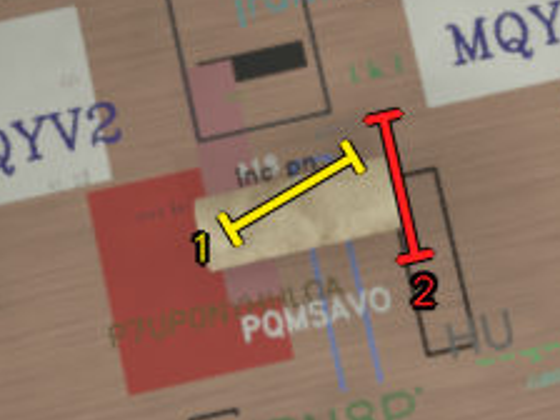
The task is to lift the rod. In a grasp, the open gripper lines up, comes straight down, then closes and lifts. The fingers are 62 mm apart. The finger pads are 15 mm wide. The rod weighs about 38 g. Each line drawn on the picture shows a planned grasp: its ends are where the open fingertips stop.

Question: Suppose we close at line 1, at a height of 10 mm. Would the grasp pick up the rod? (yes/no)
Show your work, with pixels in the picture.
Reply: Open fingertips: (230, 229) and (352, 157)
Way in: a finger hits the rod at (224, 226).
Answer: no
